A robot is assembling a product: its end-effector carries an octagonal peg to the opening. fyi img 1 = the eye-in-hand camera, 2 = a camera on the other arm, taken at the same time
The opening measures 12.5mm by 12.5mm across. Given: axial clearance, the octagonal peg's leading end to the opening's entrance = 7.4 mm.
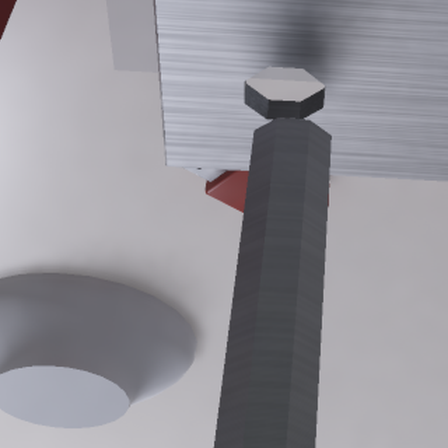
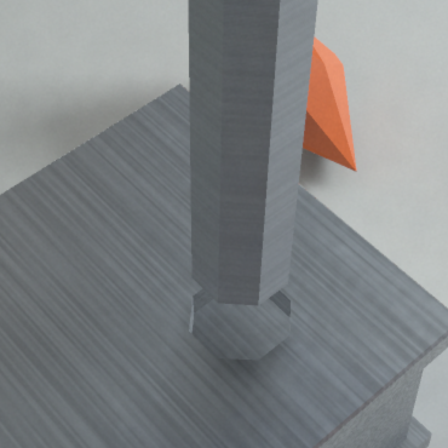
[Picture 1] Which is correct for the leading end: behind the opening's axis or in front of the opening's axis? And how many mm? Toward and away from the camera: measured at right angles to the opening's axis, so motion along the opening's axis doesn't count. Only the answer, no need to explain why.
1.7 mm behind
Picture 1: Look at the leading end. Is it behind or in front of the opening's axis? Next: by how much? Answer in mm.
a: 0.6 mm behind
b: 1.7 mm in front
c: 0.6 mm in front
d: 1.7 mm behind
d
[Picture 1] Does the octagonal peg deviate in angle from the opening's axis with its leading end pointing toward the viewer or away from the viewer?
toward
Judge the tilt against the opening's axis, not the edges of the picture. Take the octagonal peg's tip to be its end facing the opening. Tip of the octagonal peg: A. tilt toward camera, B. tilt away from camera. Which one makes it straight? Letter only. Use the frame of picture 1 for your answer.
B
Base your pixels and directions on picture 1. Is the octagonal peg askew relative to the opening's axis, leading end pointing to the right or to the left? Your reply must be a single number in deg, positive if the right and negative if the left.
1
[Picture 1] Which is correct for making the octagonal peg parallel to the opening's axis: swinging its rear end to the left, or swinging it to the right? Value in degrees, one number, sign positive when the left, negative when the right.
-1
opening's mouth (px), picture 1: (284, 94)
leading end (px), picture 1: (292, 140)
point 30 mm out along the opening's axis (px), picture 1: (269, 270)
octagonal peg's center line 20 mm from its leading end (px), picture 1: (281, 263)
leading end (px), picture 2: (241, 265)
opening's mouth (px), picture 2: (240, 315)
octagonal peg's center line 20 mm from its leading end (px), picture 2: (246, 158)
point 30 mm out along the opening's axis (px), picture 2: (238, 161)
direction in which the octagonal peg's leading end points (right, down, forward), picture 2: [-0.04, 0.64, 0.77]
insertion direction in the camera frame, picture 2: [-0.01, 0.63, 0.77]
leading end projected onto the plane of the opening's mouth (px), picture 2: (241, 299)
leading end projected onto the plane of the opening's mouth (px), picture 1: (295, 102)
